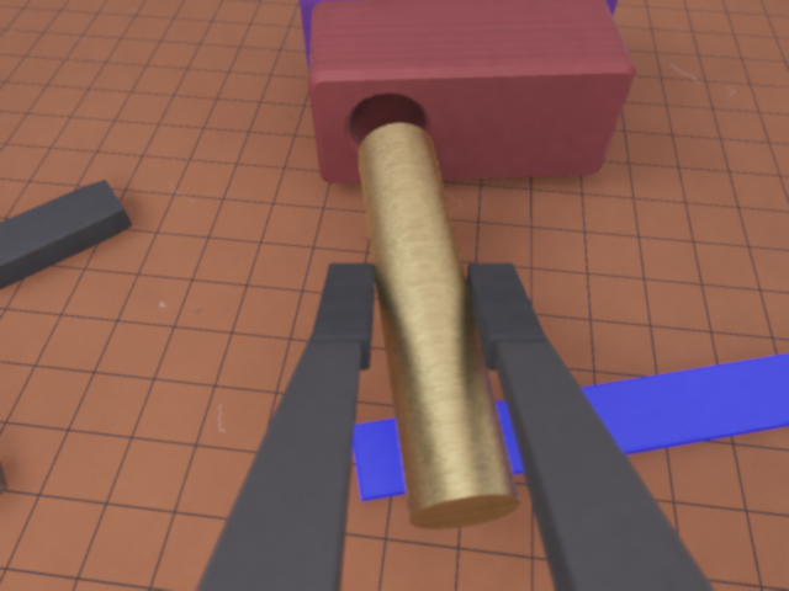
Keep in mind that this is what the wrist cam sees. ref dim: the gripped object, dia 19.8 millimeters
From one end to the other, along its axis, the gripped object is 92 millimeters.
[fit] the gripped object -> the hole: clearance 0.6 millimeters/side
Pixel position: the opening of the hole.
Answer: x=387, y=128
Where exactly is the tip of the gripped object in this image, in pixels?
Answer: x=396, y=153
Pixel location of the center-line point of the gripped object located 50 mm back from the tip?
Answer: x=427, y=316
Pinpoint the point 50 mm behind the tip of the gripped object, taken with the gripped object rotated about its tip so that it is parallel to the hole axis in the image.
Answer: x=407, y=315
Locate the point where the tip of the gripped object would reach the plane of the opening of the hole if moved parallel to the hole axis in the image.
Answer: x=394, y=125
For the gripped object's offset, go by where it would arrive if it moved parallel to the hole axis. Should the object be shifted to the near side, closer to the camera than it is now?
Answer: No
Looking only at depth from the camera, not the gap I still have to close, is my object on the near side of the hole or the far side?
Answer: It's on the near side.
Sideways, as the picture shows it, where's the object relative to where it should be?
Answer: Too far right
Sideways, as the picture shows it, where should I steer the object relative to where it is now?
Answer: Further left
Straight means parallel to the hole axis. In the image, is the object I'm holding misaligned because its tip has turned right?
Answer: No
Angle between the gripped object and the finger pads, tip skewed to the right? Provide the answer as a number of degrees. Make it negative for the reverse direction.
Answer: -8
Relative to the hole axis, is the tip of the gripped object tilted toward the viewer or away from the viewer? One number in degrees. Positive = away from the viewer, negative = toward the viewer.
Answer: -1
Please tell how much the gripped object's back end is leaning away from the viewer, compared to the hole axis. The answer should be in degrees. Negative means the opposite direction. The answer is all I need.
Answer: 1
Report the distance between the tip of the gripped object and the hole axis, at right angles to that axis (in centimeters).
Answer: 0.21 cm
